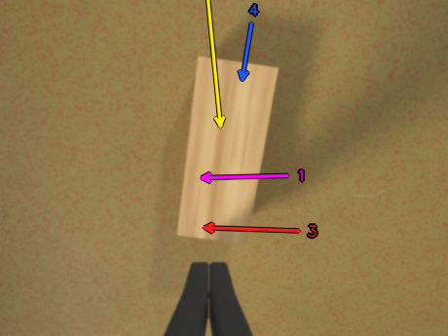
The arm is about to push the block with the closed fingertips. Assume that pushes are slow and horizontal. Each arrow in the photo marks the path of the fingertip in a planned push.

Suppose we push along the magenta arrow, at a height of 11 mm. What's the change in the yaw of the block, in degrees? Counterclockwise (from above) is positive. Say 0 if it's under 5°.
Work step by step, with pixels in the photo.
The push goes from [287, 175] to [202, 177].
In the photo, it goes mostly left.
The center of mass is at [223, 153].
The push's line passes below the center of mass.
Pushing left, below the center of mass, turns it clockwise.
Answer: -42
